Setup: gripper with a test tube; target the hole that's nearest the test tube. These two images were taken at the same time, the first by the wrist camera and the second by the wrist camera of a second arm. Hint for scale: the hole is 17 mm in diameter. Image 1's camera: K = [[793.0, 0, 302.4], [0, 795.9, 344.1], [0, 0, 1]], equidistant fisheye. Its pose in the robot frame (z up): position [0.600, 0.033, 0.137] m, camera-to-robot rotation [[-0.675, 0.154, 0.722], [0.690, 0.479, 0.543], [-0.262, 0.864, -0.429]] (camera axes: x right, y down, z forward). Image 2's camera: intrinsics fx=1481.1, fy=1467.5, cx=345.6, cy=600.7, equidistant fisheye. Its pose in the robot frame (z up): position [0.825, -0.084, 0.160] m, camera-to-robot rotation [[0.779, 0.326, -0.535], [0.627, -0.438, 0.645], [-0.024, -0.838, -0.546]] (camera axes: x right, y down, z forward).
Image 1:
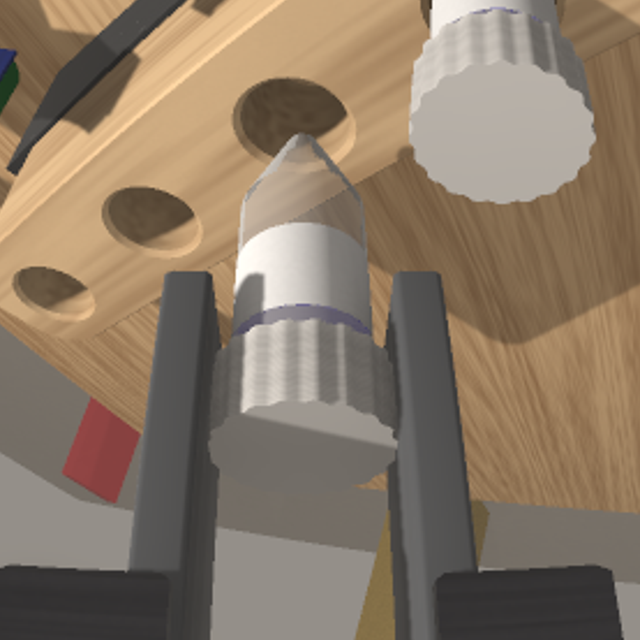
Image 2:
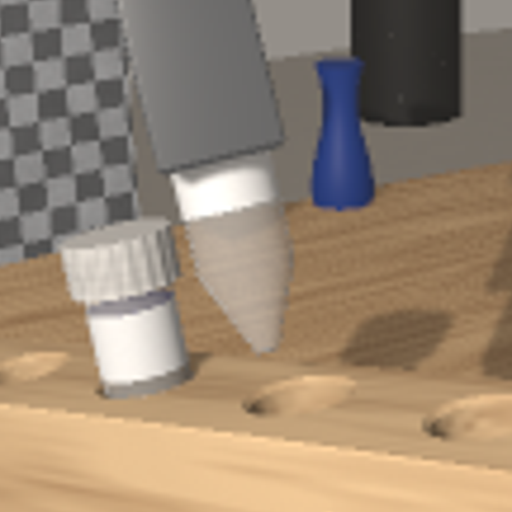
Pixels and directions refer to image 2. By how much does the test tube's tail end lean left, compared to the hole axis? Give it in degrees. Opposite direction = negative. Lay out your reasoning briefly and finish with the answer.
Tip at [267, 350]
30 mm back along its center line: [223, 172]
If it were straight, that would be at [233, 172]
The difference has a component of 10.3 px left
At about 6.36 px/mm, that's 10.3 / 6.36 = 1.6 mm
Its tail end leans asin(1.6 / 30) = 3° that way, so its tip points right
So: 3
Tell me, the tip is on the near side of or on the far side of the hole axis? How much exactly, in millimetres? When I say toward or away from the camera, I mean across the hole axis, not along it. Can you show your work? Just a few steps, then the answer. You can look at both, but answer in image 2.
Image 2: tip at [267, 350], hole at [299, 395]
Image 1: tip at [302, 144], hole at [293, 127]
Let g be the gap along the axis, d the offset away from image 2's camera, and s the offset to the right in image 2
s ≈ -3.7 mm
In image 2 it looks 8.1 mm out along the axis: 0.95 g + 0.31 d = 8.1
In image 1 it looks 1.8 mm across the axis (right is positive): 0.99 d + 0.16 s = 1.8
Solving: g = 7.7 mm, d = 2.4 mm
So: Far side, 2.4 mm
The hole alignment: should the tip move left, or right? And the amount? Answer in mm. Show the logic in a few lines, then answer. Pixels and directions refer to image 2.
Tip at [267, 350], hole at [299, 395]
Gap along the axis ≈ 7.8 mm
Pushed straight in, it lands at [276, 395]
Its miss has a component of 22.7 px left
Scale that way ≈ 6.15 px/mm
Offset = 22.7 / 6.15 = 3.7 mm
So: Right, 3.7 mm
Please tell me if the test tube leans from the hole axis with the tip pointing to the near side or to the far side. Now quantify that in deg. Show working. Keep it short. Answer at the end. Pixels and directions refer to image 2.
If it were straight, the test tube would be seen about 74° from end-on
It's seen about 82° from end-on
Its tail end leans 82 - 74 = 8° to the far side, so its tip points to the near side
So: Near side, 8°
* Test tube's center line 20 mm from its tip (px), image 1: [302, 245]
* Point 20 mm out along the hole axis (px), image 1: [272, 222]
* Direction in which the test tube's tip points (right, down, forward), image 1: [0.00, -0.80, 0.60]
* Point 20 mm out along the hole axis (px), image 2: [277, 278]
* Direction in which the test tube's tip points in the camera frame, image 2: [0.23, 0.92, 0.31]
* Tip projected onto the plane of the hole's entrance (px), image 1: [309, 110]
